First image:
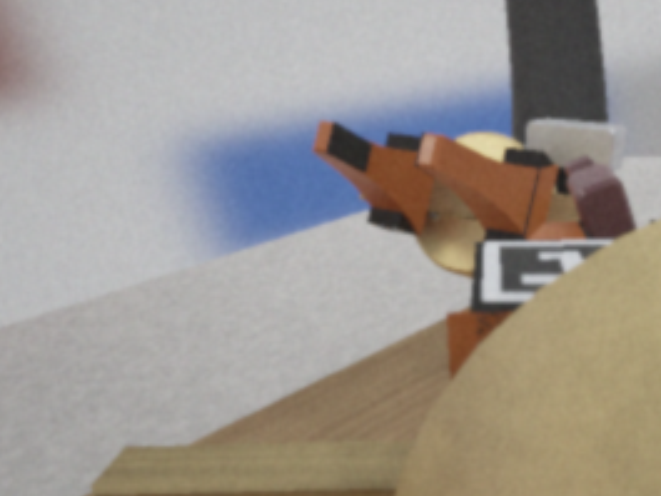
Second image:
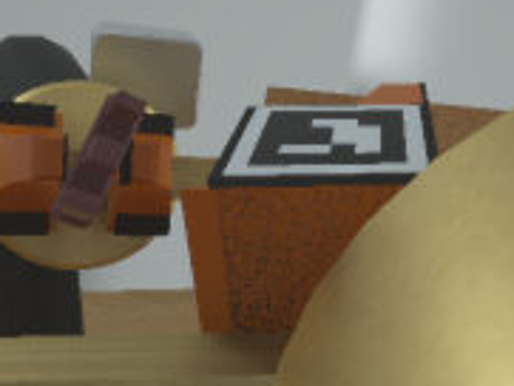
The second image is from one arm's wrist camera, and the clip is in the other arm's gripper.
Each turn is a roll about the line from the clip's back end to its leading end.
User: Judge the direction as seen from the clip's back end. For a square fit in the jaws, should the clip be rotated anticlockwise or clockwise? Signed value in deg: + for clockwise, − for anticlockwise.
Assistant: 21

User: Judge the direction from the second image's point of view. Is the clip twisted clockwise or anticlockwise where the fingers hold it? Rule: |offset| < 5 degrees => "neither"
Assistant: clockwise

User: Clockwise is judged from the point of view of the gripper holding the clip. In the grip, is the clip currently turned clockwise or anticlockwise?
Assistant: anticlockwise
